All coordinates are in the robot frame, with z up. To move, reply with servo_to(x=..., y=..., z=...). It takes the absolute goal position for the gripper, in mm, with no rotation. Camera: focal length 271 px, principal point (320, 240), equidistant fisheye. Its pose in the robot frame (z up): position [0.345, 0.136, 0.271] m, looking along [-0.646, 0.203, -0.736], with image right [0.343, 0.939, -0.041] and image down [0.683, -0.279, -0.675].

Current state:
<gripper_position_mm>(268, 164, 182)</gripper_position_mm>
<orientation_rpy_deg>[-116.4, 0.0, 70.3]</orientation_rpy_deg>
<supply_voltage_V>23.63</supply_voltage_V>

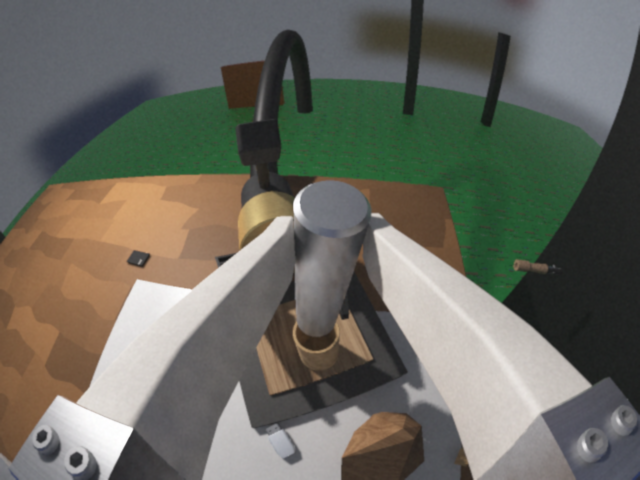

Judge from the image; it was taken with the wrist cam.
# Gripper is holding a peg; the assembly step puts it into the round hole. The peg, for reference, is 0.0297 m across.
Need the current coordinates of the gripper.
(268, 164, 182)

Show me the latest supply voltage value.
23.63 V
